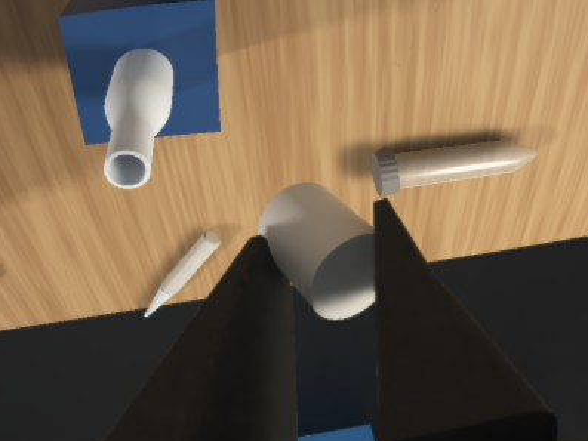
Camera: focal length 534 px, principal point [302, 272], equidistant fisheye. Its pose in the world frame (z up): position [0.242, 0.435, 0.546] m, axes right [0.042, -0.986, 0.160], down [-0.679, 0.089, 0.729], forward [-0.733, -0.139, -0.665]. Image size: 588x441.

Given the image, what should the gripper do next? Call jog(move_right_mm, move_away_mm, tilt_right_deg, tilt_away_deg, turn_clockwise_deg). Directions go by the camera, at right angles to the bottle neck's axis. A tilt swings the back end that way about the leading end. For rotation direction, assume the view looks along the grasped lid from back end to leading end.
jog(-35.8, 7.1, -18, 11, 0)

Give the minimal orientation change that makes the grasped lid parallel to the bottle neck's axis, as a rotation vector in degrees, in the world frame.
[-19, -10, 0]

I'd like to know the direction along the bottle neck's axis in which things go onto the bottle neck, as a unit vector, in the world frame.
[0.00, 0.00, -1.00]

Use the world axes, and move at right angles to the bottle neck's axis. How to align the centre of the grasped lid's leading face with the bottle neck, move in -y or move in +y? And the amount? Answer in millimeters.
36 mm +y

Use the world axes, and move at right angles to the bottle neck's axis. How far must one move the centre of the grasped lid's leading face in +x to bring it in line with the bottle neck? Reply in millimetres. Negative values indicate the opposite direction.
-5
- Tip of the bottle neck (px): [126, 170]
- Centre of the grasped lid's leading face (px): [297, 221]
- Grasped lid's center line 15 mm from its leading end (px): [338, 262]
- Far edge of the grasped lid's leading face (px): [297, 257]
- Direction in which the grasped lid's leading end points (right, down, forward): [-0.47, -0.54, 0.70]
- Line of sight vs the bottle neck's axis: 36 deg
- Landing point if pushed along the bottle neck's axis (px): [278, 139]
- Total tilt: 21 deg
